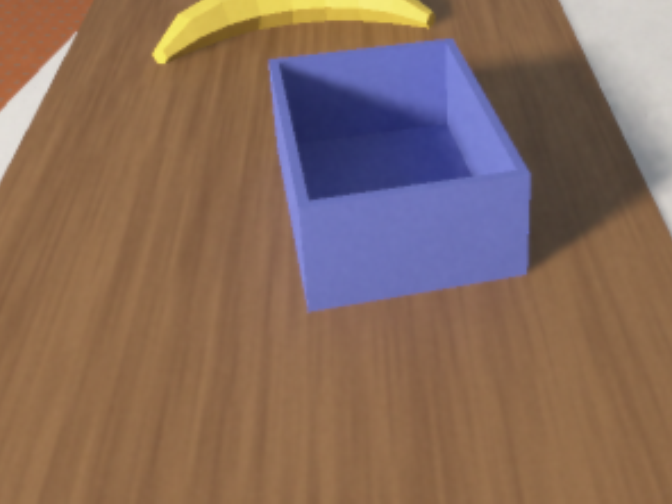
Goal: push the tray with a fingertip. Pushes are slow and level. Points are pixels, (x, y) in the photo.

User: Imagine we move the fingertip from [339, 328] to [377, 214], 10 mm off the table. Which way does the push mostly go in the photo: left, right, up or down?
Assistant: up

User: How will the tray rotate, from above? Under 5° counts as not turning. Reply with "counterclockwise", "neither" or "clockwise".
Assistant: neither
